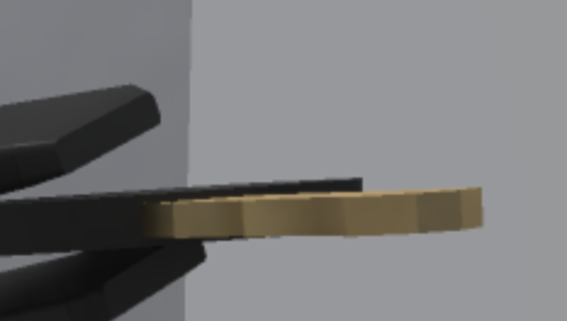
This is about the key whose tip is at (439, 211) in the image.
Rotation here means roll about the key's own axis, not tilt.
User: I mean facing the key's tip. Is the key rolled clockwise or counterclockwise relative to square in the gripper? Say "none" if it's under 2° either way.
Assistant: clockwise
